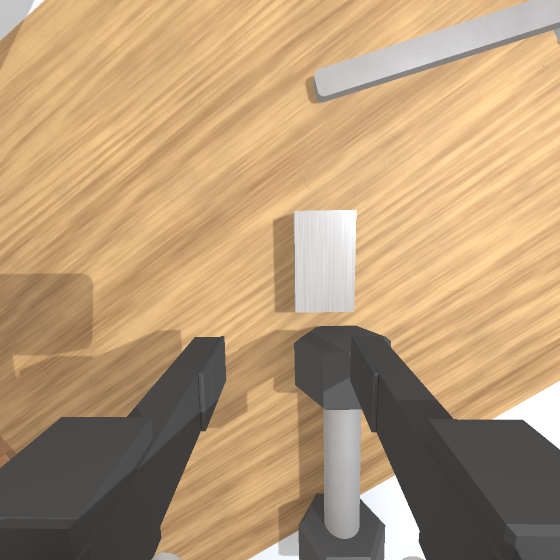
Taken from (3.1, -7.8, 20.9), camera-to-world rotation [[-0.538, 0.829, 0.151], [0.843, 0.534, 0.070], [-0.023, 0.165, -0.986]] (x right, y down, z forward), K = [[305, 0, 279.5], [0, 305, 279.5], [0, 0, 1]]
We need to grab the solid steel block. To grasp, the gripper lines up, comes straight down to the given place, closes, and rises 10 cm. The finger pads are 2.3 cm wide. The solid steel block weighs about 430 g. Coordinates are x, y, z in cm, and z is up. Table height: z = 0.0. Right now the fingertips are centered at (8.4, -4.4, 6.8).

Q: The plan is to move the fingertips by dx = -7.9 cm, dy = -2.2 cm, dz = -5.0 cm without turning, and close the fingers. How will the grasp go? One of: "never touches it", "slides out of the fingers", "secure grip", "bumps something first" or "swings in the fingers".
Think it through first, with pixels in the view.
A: Open fingertips: (276, 202) and (378, 201)
Their height above the table: 1.8 cm
Way in: clear.
The fingers overlap it by 0.6 cm from their tips.
Width at the pads: 3.6 cm
Once gripped, the pads press on it head-on.
Weight: about 430 g
Center of mass: (322, 260), 2.9 cm horizontally from the middle of where it's gripped
The pads can hold that.
Answer: secure grip
